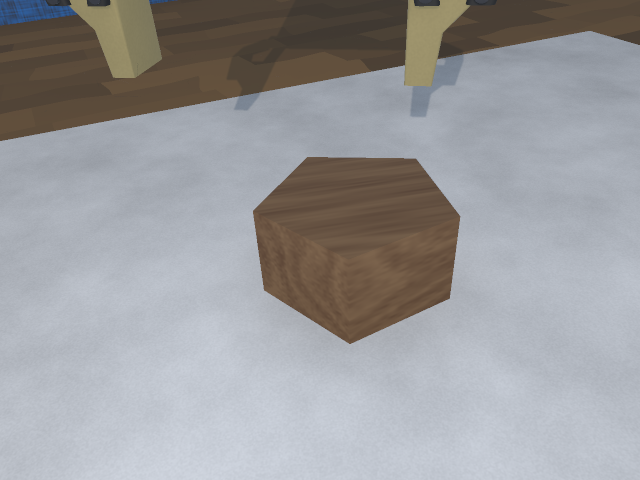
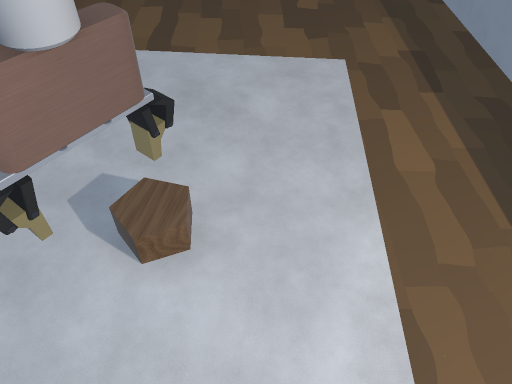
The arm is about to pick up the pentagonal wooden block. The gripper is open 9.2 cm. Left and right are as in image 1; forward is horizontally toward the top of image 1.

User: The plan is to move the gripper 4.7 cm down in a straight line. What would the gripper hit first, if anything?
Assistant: The pentagonal wooden block
